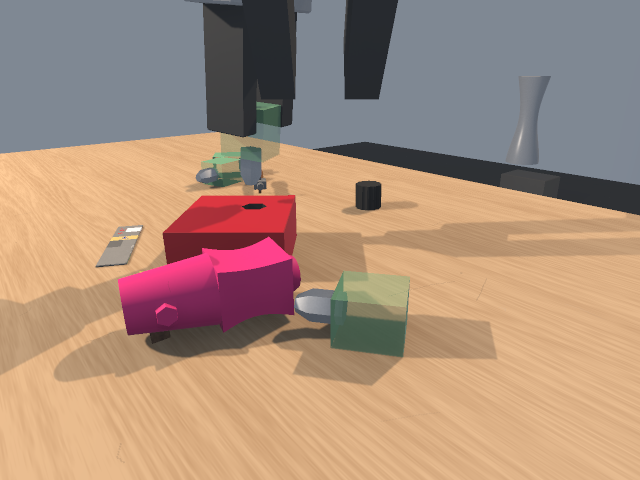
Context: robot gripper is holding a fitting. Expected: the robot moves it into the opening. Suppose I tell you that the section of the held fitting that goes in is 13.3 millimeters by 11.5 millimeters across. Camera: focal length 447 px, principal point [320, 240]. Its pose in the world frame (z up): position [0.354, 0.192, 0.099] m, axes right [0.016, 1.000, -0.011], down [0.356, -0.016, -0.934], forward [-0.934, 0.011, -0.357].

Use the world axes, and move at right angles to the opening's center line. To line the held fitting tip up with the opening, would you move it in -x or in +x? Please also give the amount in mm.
8 mm +x
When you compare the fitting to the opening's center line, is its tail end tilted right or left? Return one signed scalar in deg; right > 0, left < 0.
4
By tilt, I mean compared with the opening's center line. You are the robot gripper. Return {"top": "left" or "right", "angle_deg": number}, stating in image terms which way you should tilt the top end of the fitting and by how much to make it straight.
{"top": "left", "angle_deg": 4}
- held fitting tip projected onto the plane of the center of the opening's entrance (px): [252, 202]
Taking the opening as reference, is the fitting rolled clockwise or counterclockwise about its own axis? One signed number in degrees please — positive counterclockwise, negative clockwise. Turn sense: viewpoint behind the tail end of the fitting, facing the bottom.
-19
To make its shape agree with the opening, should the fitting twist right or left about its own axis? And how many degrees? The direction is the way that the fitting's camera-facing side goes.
19 deg right
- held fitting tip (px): [250, 183]
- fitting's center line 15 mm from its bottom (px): [250, 157]
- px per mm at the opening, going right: 1.8
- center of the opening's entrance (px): [254, 206]
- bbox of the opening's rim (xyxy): [242, 203, 266, 209]
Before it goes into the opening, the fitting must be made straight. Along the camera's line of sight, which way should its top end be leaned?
Away from the camera
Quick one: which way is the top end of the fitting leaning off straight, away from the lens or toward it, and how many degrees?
Toward the lens, 5°
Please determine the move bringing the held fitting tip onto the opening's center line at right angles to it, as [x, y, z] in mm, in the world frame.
[8.2, 2.3, 0.0]
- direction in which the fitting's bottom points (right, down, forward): [-0.07, 0.90, 0.43]
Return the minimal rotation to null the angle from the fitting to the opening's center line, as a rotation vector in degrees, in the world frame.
[5, -5, 0]
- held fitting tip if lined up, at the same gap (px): [253, 186]
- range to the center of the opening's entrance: 25.7 cm
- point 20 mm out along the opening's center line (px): [252, 171]
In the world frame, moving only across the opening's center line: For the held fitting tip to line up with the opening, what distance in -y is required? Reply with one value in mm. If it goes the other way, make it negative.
-2
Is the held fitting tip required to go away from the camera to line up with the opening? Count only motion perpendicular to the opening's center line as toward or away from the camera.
no
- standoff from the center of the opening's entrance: 11 mm
